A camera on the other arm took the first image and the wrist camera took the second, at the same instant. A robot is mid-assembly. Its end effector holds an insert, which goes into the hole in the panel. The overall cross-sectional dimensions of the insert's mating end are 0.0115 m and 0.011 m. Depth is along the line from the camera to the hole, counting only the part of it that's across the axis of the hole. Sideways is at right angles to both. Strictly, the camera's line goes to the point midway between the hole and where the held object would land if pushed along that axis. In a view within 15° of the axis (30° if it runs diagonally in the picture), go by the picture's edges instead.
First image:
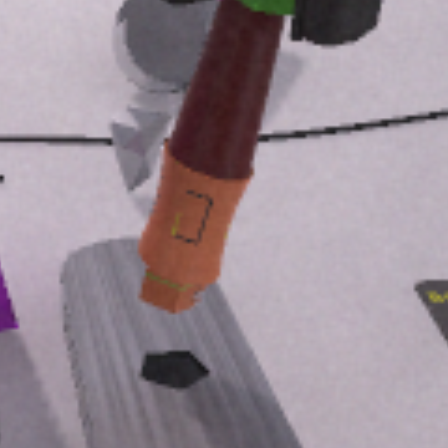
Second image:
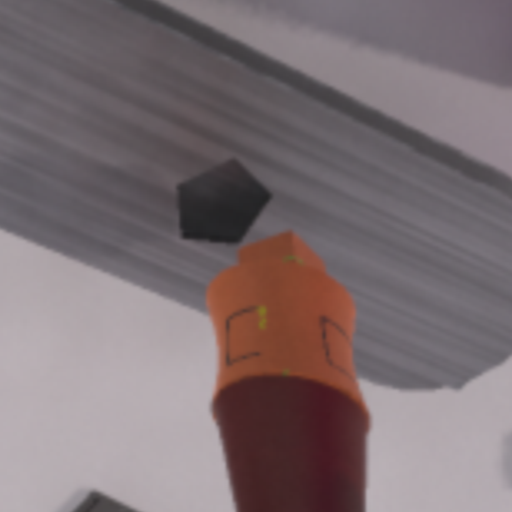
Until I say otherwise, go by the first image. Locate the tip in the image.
(166, 297)
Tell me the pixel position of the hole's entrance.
(173, 368)
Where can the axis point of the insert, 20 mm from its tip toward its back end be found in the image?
(197, 195)
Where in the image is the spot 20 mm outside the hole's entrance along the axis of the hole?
(181, 273)
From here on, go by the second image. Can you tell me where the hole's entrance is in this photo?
(220, 205)
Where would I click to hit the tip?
(276, 263)
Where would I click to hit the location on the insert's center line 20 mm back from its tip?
(287, 375)
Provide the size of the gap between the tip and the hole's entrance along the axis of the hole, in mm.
11.6
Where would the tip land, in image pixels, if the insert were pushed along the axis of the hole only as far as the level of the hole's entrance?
(261, 217)
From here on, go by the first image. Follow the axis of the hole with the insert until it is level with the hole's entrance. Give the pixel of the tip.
(162, 350)
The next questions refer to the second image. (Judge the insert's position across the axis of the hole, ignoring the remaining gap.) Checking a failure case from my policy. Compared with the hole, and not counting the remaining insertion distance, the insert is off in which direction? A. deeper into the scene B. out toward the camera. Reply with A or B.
A
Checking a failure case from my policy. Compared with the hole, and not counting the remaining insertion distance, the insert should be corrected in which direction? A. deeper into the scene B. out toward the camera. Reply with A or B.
B
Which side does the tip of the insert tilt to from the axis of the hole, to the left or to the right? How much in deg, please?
8° right
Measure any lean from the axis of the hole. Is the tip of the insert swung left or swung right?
It's swung right.
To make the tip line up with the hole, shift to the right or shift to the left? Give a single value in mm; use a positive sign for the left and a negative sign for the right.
+4.7
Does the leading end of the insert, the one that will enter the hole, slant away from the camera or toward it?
toward
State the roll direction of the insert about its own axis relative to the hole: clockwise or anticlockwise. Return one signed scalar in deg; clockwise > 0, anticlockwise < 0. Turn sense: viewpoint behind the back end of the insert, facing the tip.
0
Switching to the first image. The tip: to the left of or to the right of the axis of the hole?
left
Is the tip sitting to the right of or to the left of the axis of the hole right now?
left
